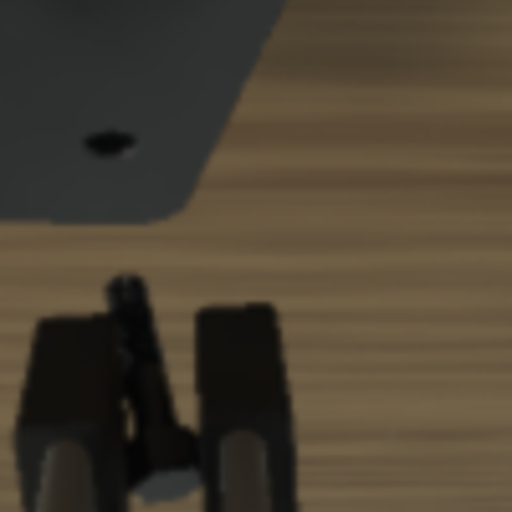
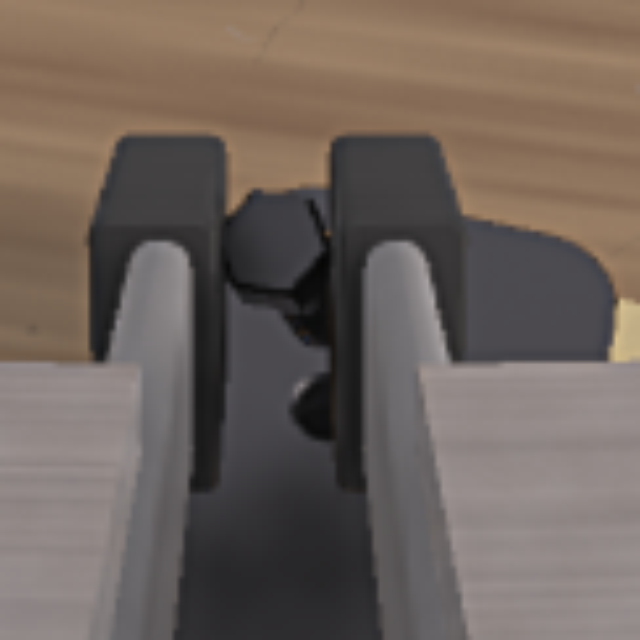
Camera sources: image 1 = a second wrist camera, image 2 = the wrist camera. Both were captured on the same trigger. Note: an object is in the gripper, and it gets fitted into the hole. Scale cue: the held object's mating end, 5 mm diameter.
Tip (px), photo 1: (124, 285)
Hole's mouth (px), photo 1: (110, 145)
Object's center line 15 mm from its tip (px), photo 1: (150, 401)
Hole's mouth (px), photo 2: (327, 407)
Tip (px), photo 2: (320, 321)
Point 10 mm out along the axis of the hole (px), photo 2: (330, 363)
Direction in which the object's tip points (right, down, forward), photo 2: [0.16, 0.42, 0.89]
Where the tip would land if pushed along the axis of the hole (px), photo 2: (316, 399)
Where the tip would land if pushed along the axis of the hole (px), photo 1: (119, 148)

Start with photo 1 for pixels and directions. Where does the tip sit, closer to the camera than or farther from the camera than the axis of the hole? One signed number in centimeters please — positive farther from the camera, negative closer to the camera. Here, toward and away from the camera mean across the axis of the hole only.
0.1

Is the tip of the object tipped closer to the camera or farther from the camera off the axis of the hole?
Farther

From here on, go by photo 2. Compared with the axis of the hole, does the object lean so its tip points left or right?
Right

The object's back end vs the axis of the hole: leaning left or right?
Left
